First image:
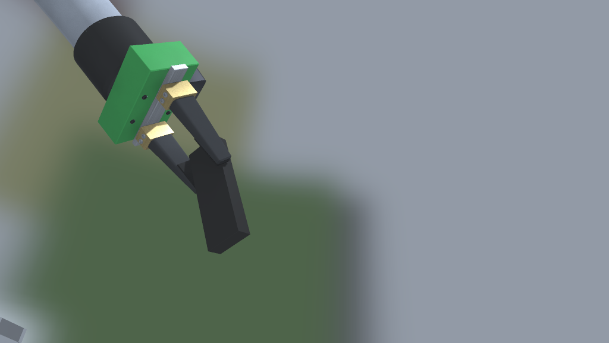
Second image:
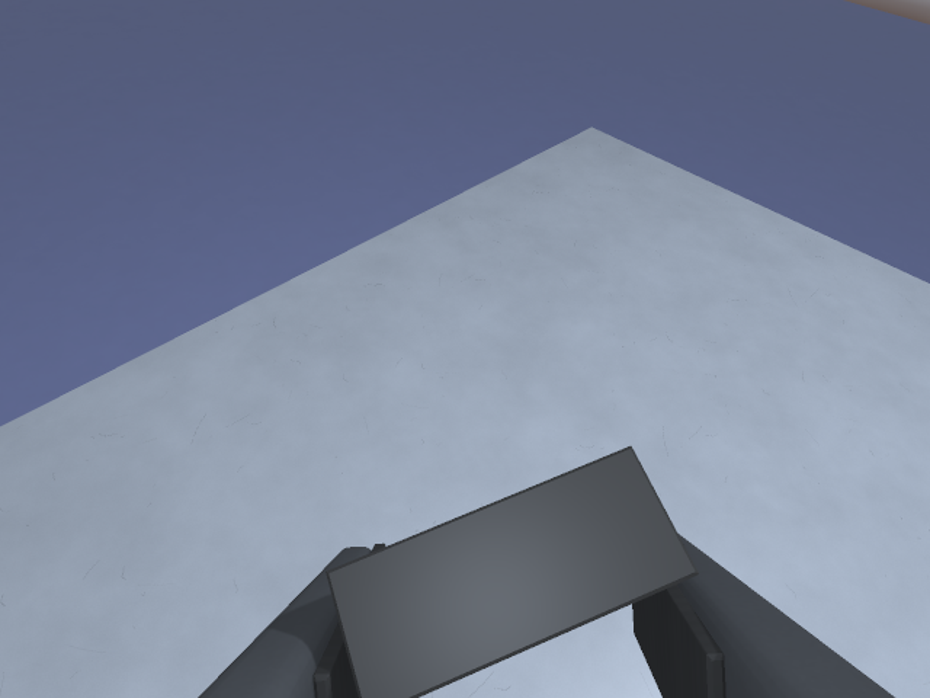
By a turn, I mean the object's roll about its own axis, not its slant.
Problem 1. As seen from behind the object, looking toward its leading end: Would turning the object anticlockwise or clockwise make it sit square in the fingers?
clockwise
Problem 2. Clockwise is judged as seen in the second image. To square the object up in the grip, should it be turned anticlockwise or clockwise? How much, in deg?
18° clockwise
